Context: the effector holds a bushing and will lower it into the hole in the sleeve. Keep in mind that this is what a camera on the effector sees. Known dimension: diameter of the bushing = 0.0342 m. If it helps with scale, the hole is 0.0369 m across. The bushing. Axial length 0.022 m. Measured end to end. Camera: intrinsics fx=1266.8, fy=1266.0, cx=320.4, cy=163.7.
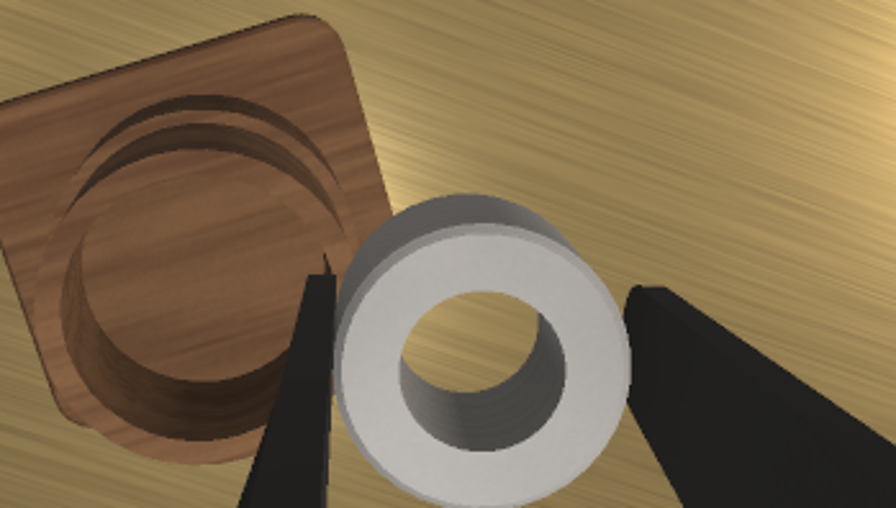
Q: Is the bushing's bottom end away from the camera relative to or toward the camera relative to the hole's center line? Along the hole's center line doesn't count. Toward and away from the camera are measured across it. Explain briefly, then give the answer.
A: Leading end at (465, 322), hole at (199, 310)
Gap along the axis ≈ 5.7 mm
Pushed straight in, it lands at (457, 309)
Its miss has a component of 66.1 px away from the camera
Scale that way ≈ 7.15 px/mm
Offset = 66.1 / 7.15 = 9.2 mm
So: Away
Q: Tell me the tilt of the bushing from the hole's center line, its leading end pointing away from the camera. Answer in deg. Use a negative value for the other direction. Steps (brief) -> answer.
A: If it were straight, the bushing would be seen about 20° from end-on
It's seen about 16° from end-on
Its tail end leans 20 - 16 = 4° toward the camera, so its leading end points away from the camera
So: 4
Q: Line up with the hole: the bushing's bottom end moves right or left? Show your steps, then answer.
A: Leading end at (465, 322), hole at (199, 310)
Gap along the axis ≈ 5.7 mm
Pushed straight in, it lands at (457, 309)
Its miss has a component of 249.6 px right
Scale that way ≈ 7.43 px/mm
Offset = 249.6 / 7.43 = 33.6 mm
So: Left
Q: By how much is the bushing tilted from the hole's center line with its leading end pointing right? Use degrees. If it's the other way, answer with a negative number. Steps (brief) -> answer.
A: Leading end at (465, 322)
20 mm back along its center line: (480, 367)
If it were straight, that would be at (496, 372)
The difference has a component of 14.2 px left
At about 8.63 px/mm, that's 14.2 / 8.63 = 1.6 mm
Its tail end leans asin(1.6 / 20) = 5° that way, so its leading end points right
So: 5
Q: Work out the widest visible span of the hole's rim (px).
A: 276 px
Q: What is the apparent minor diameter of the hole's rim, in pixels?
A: 264 px
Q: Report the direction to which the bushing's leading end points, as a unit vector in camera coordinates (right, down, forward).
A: [0.03, -0.14, 0.99]
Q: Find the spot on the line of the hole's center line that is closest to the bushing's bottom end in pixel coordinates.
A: (198, 323)
